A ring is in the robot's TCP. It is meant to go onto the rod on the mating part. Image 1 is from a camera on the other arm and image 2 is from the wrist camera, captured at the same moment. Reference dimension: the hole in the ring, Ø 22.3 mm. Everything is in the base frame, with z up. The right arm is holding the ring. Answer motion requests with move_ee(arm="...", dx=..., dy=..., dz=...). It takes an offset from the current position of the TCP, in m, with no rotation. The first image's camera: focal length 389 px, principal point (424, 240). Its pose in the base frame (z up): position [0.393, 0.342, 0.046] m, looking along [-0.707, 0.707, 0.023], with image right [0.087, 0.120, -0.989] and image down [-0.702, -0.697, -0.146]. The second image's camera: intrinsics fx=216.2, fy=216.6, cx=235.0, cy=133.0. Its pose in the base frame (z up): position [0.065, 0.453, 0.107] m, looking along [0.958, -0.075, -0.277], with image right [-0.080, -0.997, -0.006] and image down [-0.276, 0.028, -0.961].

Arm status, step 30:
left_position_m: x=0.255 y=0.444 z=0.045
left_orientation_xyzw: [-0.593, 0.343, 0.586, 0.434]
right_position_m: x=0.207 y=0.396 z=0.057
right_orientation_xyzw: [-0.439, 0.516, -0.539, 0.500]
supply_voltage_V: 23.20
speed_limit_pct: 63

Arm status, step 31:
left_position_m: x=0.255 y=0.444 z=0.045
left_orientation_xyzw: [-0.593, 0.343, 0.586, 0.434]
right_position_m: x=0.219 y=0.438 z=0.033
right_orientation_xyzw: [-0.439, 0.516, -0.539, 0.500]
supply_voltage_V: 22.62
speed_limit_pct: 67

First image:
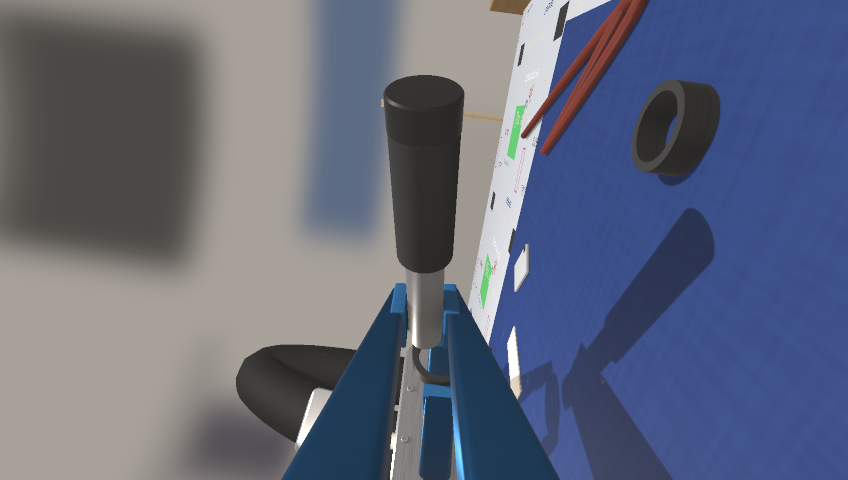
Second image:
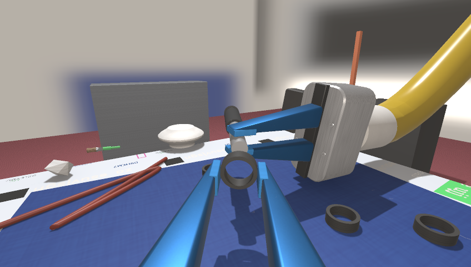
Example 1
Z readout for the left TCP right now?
0.045 m
